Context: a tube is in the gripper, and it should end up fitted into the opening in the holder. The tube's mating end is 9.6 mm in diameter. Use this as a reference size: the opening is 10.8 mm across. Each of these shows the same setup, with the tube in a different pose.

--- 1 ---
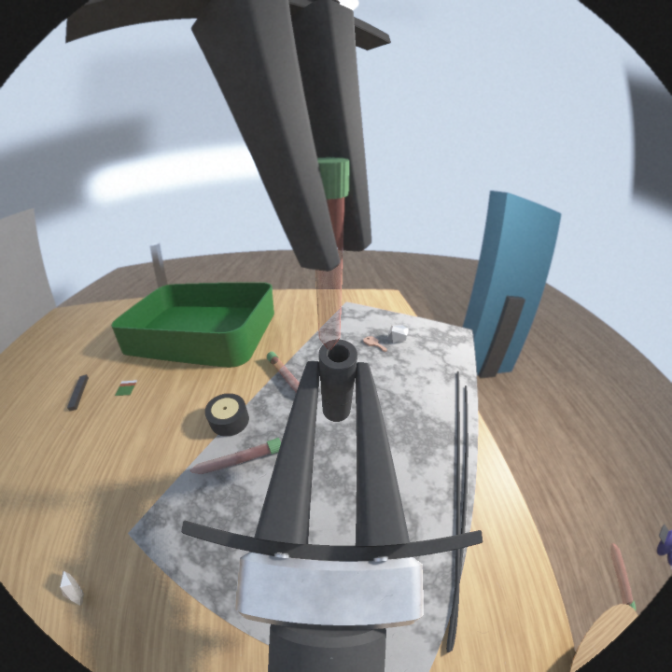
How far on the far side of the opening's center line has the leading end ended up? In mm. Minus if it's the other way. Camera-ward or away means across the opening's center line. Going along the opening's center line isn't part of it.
-2
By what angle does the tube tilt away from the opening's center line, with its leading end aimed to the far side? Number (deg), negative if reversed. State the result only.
0
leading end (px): (329,348)
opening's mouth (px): (338,353)
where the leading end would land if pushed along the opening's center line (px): (329,356)

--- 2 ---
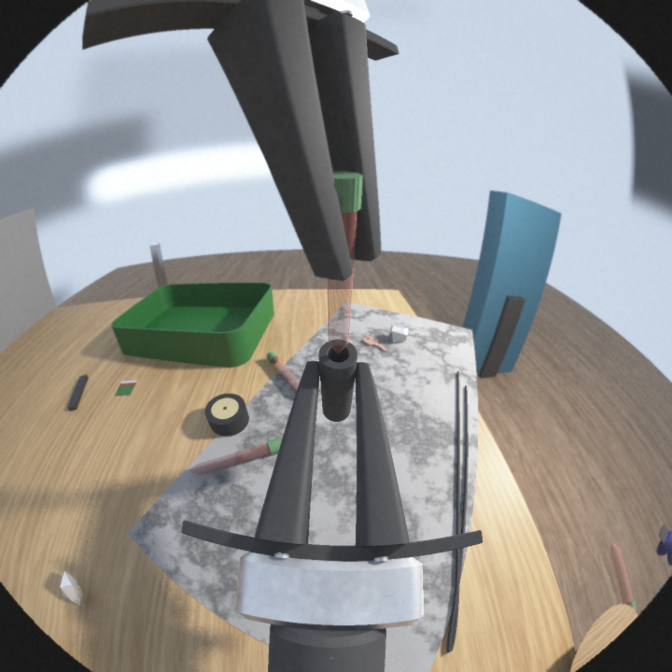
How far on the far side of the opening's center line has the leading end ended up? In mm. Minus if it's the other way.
0
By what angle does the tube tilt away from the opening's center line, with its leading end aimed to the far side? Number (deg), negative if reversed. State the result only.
0
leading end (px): (338,351)
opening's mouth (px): (338,353)
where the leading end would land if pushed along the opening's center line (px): (338,353)

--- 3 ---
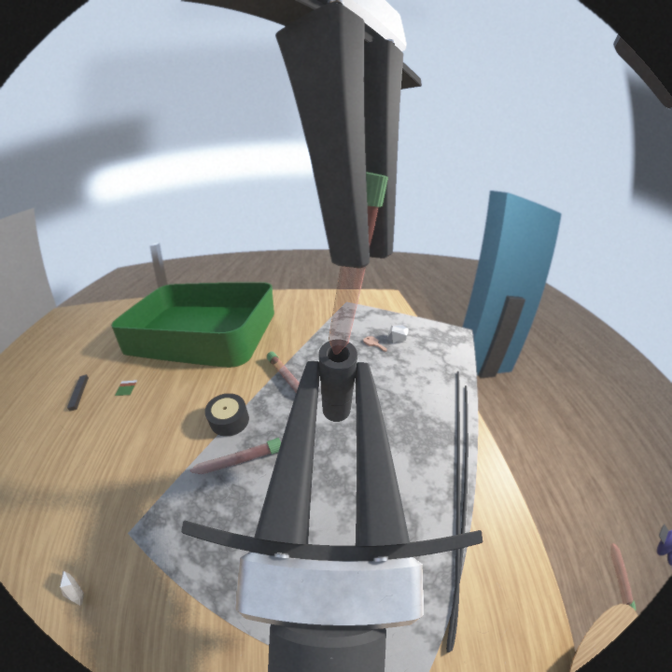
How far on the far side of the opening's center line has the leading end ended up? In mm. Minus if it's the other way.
-1
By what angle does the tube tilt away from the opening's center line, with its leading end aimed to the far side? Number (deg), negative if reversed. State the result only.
-8
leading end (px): (336,353)
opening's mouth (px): (338,353)
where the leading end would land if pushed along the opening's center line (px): (336,355)

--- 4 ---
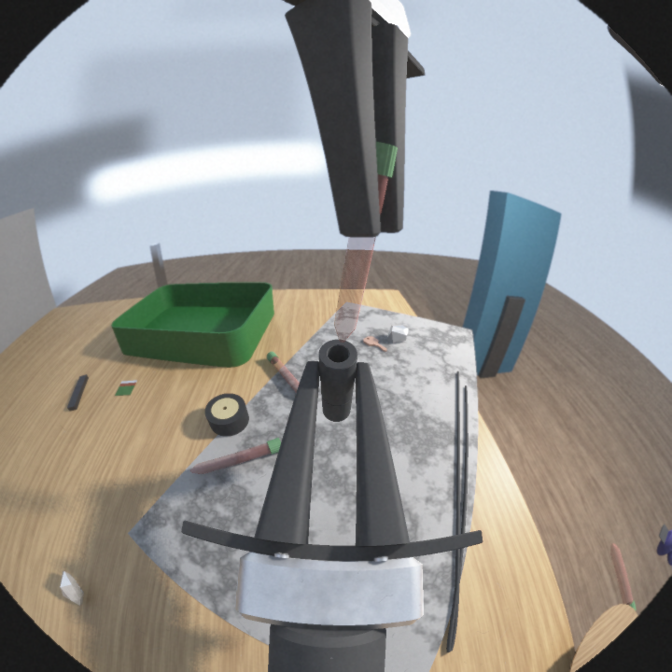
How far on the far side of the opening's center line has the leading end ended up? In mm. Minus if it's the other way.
-3
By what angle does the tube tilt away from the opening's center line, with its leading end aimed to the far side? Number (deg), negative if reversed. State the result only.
-10
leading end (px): (341,340)
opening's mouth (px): (338,353)
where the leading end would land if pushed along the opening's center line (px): (341,358)

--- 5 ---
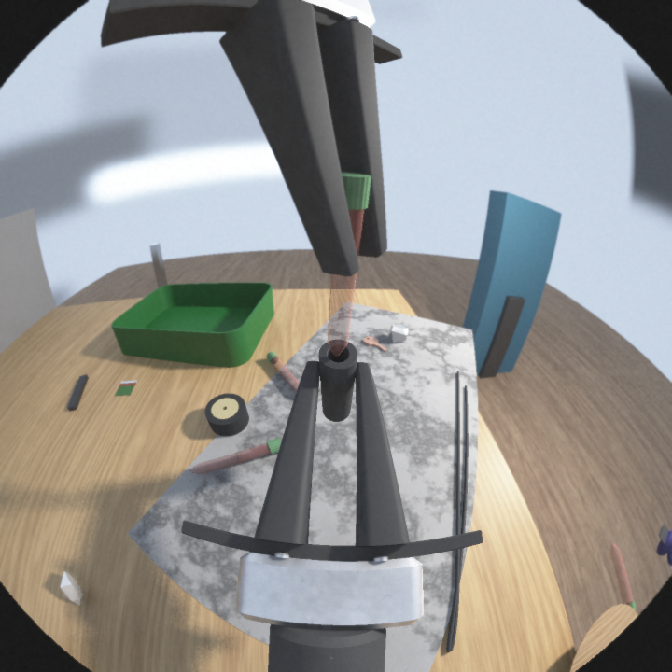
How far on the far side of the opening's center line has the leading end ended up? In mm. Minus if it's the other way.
-1
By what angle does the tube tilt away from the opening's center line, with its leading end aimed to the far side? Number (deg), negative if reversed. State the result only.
-5
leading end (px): (336,354)
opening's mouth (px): (338,353)
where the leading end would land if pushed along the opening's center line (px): (336,355)

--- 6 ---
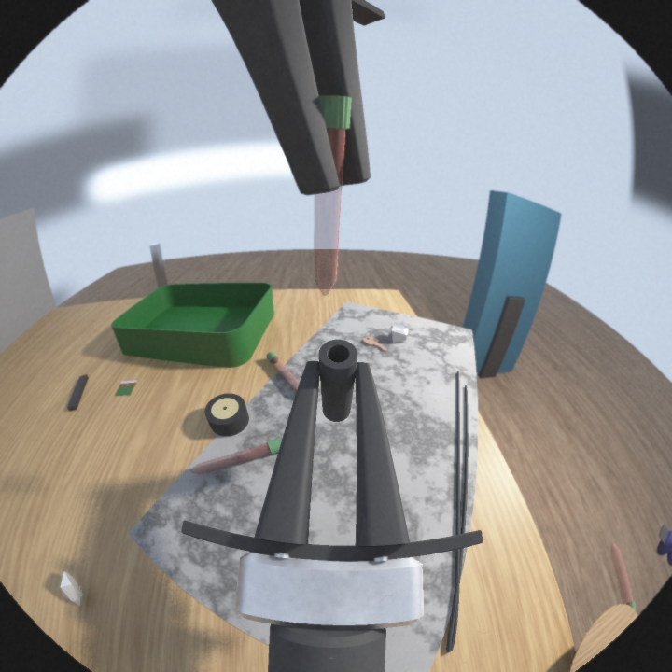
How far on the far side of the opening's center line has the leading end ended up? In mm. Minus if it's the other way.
13
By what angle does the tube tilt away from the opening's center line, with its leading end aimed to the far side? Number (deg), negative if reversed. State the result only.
2
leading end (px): (324,294)
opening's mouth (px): (338,353)
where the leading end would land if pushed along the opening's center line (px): (325,334)

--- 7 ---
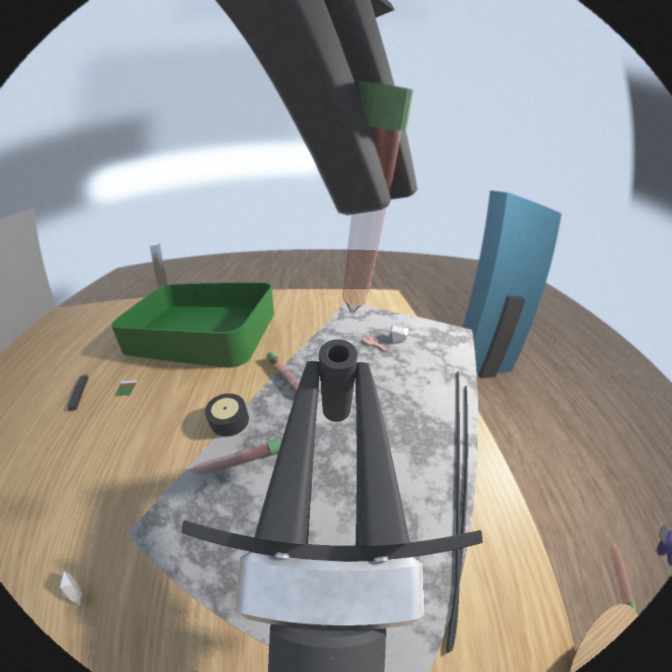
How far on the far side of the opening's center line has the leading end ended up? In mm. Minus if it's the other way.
-1
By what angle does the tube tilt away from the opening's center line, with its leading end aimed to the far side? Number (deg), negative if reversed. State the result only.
9
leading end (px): (352,310)
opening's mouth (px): (338,353)
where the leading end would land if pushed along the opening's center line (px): (349,355)

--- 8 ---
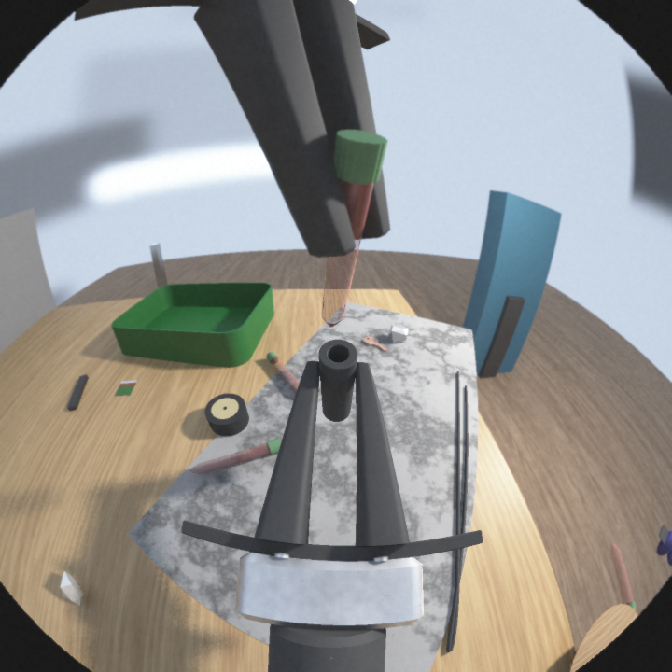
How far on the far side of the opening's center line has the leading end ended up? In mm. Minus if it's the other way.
3
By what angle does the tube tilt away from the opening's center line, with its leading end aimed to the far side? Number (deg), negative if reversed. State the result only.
12
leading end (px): (330,325)
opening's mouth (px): (338,353)
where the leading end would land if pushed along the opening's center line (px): (331,348)
